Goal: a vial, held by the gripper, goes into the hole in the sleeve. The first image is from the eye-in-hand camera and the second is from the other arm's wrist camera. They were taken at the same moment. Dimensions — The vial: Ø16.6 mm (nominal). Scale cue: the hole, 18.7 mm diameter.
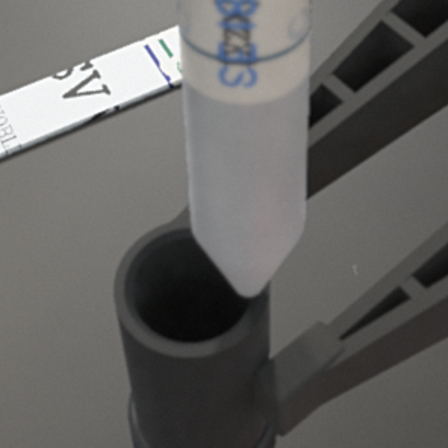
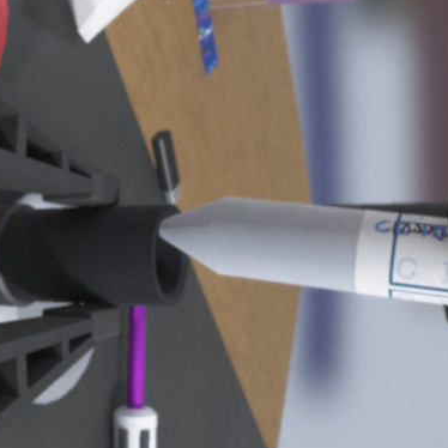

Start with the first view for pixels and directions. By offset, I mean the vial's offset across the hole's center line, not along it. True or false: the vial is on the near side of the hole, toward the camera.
True

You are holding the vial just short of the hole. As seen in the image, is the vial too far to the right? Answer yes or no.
Yes

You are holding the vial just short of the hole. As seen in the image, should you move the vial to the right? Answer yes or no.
No

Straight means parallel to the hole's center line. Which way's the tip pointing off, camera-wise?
Toward the camera.
